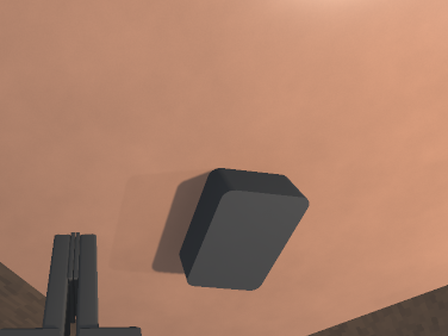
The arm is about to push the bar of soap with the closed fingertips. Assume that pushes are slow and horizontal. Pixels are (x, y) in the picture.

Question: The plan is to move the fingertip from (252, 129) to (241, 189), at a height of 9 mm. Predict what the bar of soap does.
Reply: It slides along with almost no turn.
